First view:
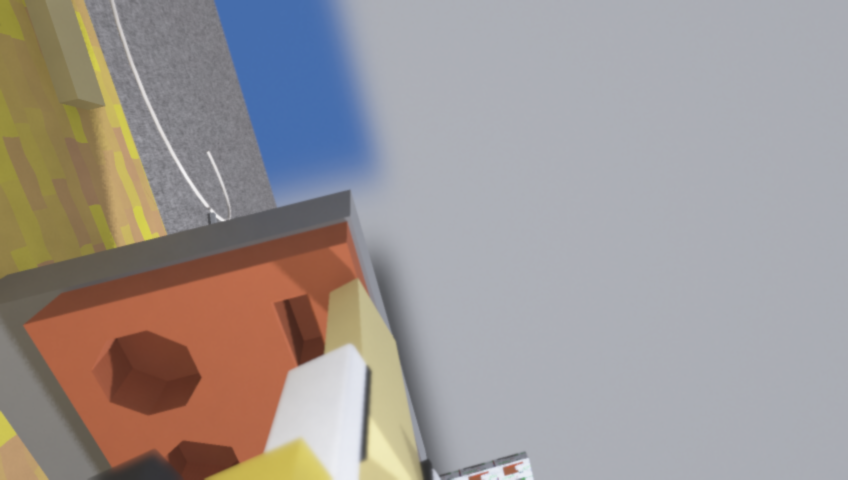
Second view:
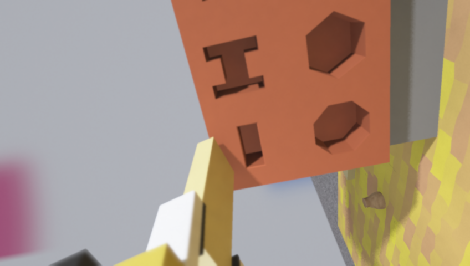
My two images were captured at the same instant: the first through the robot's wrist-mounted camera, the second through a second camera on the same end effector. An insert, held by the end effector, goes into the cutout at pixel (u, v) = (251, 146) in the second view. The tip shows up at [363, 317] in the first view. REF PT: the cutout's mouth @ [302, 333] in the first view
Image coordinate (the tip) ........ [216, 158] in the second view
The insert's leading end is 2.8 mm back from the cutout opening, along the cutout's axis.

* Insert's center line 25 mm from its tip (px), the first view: [366, 353]
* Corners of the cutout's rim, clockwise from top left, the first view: [272, 303], [306, 294], [330, 362], [298, 370]
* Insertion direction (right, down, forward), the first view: [-0.14, -0.36, 0.92]
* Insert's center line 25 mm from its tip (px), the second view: [212, 183]
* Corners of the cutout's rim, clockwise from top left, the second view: [237, 127], [256, 123], [264, 164], [246, 168]
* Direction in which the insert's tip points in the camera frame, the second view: [0.01, -0.46, 0.89]
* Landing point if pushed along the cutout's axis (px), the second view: [216, 156]
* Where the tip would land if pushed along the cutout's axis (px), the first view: [363, 313]
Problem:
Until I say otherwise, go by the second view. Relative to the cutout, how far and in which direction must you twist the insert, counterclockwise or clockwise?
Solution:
Twist it 13° clockwise.
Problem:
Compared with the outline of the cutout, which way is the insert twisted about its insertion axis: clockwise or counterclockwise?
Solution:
It's twisted counterclockwise.
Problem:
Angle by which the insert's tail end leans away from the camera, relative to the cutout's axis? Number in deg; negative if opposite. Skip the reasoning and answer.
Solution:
5
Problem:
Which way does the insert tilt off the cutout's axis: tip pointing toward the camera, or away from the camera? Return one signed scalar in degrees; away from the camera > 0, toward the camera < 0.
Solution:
-5
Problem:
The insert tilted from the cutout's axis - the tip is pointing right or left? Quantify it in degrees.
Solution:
1 degree right
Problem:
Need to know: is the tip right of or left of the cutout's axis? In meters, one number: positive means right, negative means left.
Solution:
-0.021
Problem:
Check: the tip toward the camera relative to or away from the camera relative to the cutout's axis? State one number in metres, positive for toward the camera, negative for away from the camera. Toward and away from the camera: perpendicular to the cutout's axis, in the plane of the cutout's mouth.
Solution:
-0.007
